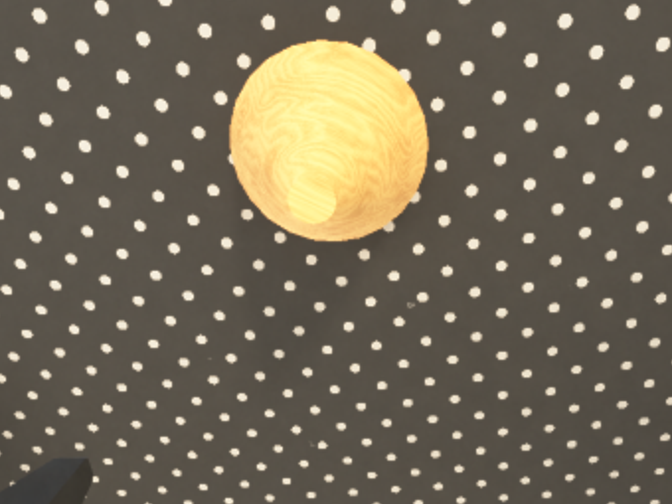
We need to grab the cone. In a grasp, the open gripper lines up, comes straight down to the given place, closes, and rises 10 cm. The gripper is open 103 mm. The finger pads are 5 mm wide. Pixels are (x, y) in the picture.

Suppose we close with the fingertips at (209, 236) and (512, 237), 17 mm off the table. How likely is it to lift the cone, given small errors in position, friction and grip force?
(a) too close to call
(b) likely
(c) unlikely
c
